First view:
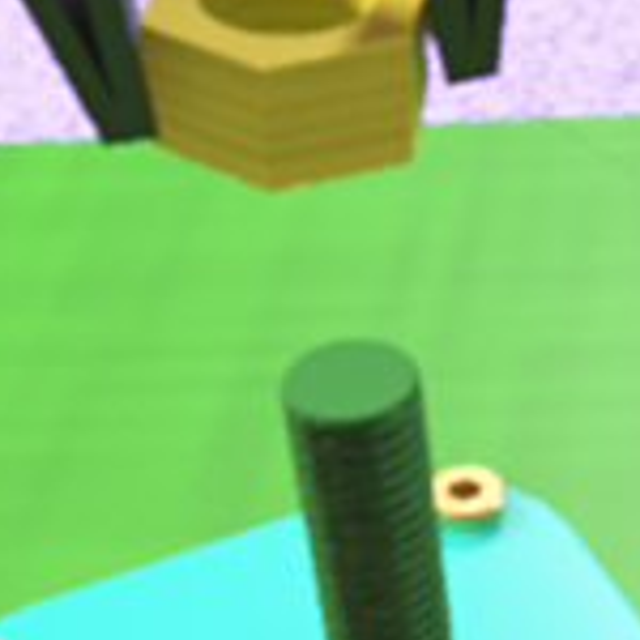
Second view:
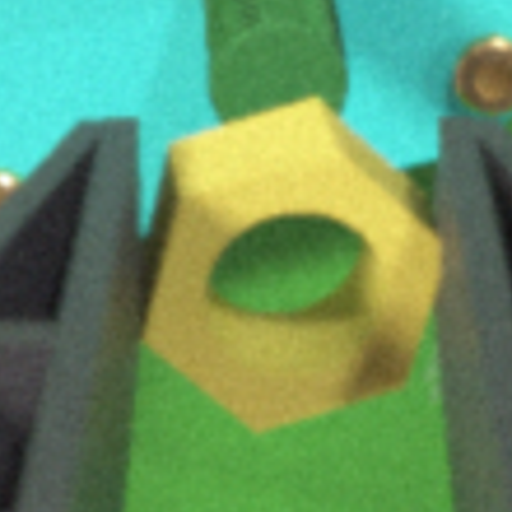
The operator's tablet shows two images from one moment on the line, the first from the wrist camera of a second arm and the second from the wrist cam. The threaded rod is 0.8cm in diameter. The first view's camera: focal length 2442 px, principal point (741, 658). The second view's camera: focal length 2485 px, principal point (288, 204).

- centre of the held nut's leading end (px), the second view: (277, 234)
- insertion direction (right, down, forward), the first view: [0.01, 0.72, 0.69]
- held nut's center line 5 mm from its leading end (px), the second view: (290, 278)
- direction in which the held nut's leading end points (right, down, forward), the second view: [-0.13, -0.40, 0.91]
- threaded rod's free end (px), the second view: (279, 89)
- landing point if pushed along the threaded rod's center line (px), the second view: (264, 101)
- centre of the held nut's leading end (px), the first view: (294, 120)
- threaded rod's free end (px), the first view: (349, 377)
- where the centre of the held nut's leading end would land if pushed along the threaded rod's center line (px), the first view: (336, 387)
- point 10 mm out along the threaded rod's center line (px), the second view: (287, 164)
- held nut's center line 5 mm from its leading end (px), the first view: (288, 29)
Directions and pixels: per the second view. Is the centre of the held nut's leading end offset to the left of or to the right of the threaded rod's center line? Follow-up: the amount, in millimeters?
0.9 mm left
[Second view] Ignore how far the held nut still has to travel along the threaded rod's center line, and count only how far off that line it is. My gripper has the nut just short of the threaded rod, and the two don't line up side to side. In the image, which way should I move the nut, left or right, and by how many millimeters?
Right, 0.9 mm
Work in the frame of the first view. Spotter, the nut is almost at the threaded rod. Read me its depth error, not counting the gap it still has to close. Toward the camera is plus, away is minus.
+0.7 mm
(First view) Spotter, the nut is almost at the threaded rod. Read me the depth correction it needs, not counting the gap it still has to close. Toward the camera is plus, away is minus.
-0.7 mm
